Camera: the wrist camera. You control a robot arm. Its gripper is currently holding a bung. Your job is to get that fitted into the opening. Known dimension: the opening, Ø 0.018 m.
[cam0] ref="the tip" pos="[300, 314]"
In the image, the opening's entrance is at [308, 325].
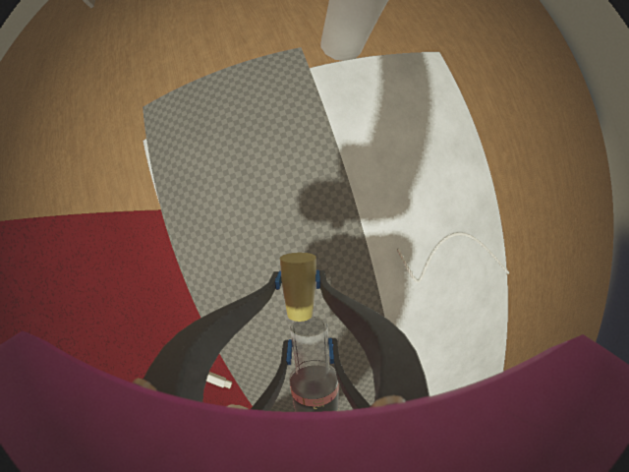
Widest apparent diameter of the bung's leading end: 25 px
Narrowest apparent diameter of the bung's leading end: 13 px
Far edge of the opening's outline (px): [307, 317]
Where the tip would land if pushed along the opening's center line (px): [301, 324]
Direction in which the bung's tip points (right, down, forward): [0.01, 0.98, 0.20]
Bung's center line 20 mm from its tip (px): [298, 282]
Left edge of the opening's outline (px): [293, 327]
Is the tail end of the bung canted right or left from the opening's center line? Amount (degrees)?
3 degrees right
